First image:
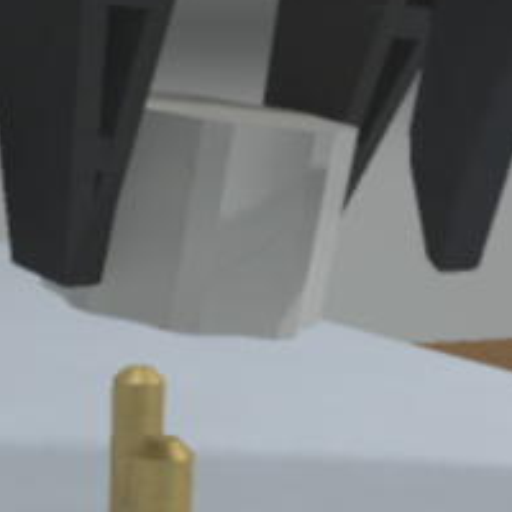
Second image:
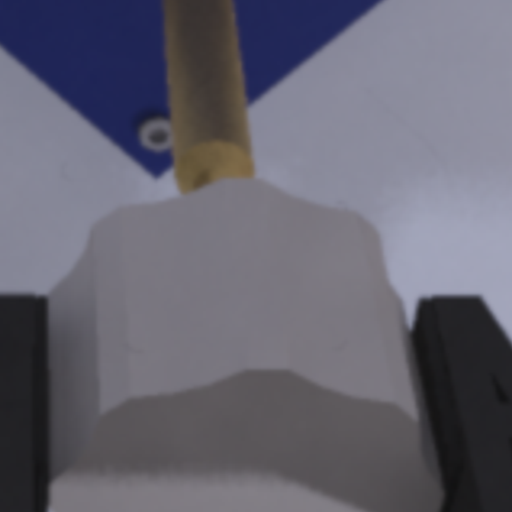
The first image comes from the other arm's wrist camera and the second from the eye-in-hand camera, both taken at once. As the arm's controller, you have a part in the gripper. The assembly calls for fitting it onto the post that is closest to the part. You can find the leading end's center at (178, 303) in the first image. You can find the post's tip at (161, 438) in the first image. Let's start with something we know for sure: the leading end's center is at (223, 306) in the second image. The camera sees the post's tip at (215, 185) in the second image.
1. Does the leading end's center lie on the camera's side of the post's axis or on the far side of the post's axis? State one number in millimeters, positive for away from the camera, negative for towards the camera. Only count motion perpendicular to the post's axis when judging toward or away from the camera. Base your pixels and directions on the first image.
-1.3
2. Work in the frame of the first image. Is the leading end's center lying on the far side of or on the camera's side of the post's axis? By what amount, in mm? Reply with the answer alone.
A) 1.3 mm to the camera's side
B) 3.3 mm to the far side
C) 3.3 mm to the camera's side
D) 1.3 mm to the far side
A
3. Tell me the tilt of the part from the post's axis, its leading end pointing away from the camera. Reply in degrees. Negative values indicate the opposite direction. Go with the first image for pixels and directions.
4
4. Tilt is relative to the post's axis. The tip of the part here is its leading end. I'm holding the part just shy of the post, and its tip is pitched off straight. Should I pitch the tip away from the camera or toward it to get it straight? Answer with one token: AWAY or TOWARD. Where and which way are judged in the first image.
TOWARD
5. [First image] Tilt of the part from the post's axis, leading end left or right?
Left
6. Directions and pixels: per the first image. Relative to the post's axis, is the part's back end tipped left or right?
Right
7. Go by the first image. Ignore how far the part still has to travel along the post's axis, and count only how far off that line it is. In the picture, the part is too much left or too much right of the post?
Too much right
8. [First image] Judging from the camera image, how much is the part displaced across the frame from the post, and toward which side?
1.3 mm toward the right
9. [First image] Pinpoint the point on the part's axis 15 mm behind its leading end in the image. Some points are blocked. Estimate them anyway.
(201, 160)
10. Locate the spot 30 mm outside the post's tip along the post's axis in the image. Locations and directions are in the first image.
(172, 159)
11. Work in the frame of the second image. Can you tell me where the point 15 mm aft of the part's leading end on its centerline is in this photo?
(239, 445)
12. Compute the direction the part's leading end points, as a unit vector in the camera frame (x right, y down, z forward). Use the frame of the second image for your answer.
[0.01, -0.65, 0.76]
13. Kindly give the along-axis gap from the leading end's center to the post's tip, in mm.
15.2
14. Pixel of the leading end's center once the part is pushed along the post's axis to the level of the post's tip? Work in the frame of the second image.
(213, 201)
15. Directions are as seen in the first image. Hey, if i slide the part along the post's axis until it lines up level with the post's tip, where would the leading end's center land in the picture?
(173, 441)
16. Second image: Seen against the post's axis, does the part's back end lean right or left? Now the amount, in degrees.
1° right
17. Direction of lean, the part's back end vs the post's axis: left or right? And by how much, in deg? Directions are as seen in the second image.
1° right
